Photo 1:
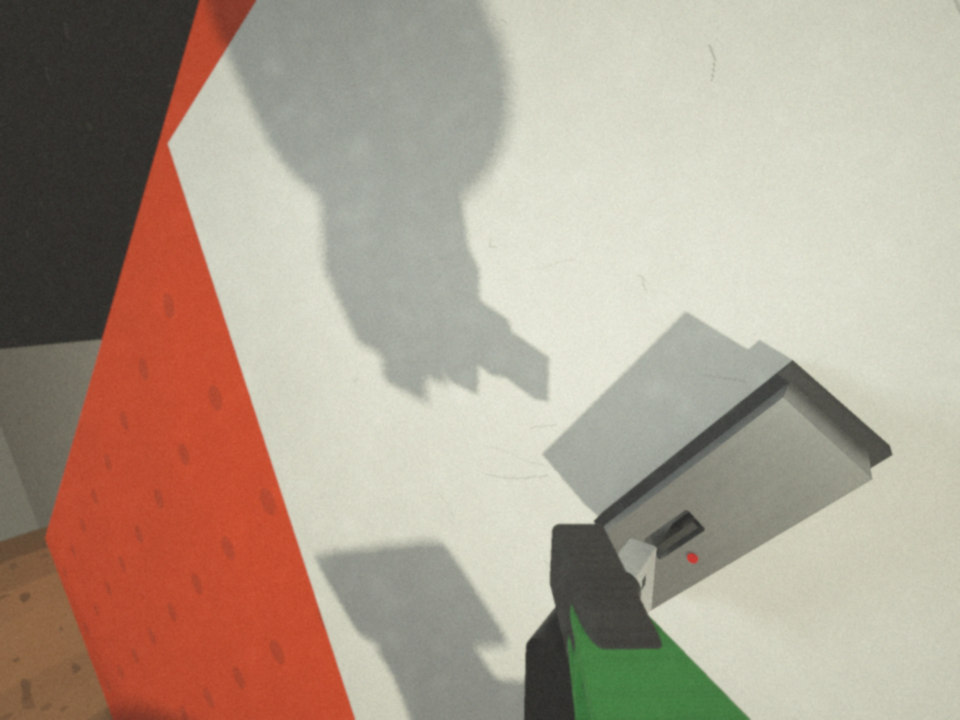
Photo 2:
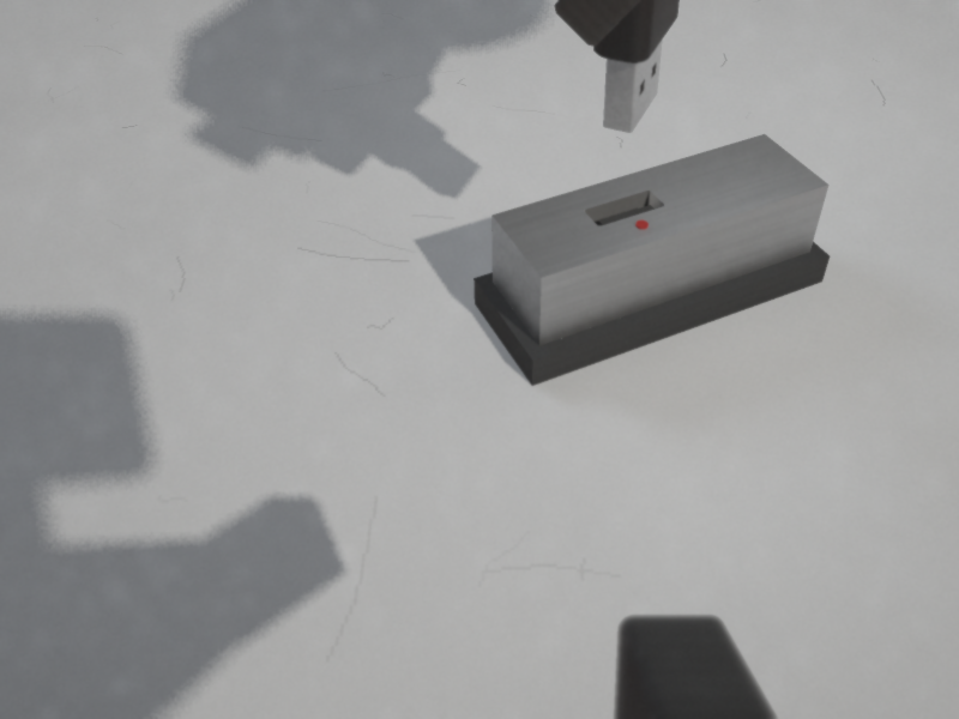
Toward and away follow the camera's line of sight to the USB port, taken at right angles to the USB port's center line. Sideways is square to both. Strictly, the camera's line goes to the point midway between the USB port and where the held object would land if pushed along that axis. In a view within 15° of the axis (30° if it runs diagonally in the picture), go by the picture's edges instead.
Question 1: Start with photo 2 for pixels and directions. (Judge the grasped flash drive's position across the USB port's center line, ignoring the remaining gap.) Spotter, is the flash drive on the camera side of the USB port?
No
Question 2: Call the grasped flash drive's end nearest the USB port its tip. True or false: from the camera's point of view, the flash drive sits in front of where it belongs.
False
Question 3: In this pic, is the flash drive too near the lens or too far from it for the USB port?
Too far
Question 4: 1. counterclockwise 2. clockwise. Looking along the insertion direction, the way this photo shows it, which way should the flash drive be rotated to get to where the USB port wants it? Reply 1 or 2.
2
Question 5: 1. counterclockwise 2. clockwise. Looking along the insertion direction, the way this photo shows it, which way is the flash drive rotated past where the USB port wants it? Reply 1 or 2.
1
